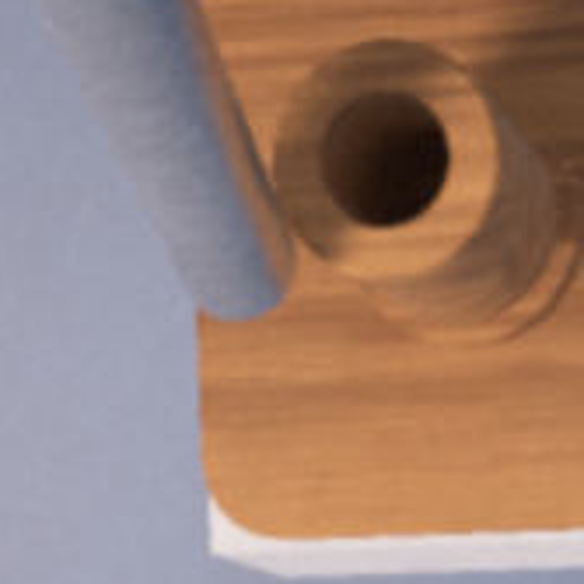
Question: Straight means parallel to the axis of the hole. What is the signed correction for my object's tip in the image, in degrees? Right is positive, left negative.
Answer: 5°

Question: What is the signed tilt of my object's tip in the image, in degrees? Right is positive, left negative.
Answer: -5°

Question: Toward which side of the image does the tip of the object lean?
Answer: Left

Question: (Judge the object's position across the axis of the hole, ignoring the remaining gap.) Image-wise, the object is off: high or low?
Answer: Low

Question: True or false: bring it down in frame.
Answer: False

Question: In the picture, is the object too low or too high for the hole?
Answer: It's too low in the picture.

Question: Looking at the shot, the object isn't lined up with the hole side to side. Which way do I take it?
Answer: Right

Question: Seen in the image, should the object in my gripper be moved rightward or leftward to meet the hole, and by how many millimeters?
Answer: Rightward, 11.6 mm

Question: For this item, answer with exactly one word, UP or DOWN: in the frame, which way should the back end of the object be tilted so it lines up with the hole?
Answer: DOWN
